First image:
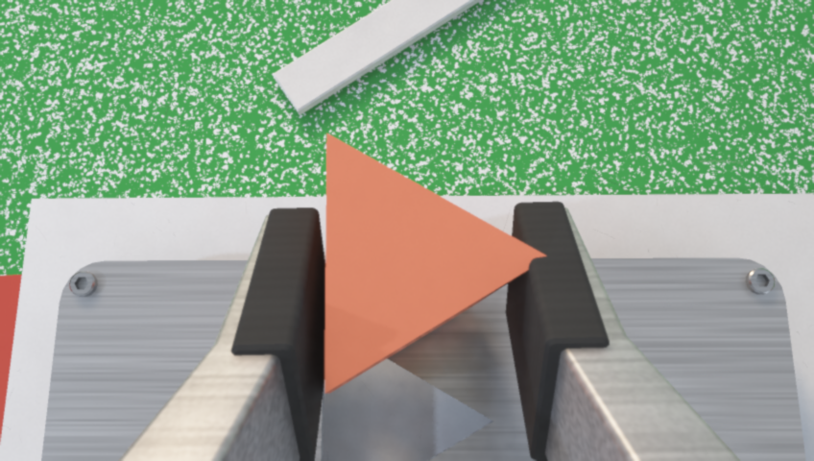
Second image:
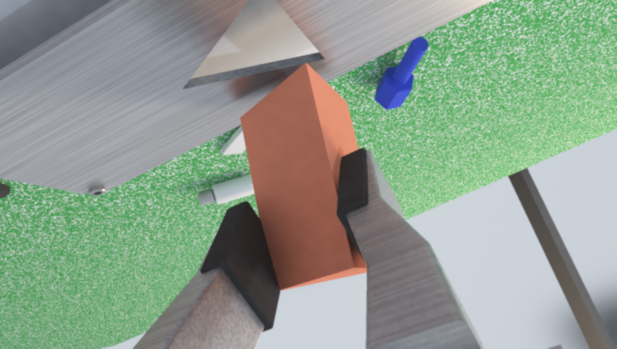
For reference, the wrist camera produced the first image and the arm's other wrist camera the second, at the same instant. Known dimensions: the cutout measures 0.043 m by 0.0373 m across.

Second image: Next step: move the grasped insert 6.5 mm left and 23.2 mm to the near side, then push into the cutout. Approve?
No. Swing the grasped insert's rear end 6° right and 2° to the near side, pivoting on its tip. Then make that move, and slide it straight in.
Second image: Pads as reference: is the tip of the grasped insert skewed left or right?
right
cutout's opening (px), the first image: [378, 421]
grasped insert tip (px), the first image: [378, 307]
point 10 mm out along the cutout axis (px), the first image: [376, 423]
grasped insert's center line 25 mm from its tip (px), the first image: [386, 290]
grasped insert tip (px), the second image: [297, 95]
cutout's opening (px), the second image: [257, 48]
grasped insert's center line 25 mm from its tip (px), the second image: [315, 172]
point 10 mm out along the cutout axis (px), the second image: [268, 80]
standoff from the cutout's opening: 5.6 mm
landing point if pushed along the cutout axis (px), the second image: [292, 80]
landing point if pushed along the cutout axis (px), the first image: [380, 310]
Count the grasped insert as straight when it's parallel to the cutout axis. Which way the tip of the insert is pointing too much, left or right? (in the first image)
It points too much to the left.
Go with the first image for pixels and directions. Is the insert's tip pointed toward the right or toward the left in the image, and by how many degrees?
Toward the left, 7°
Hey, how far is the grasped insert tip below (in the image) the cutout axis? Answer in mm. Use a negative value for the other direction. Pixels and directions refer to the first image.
-24.1
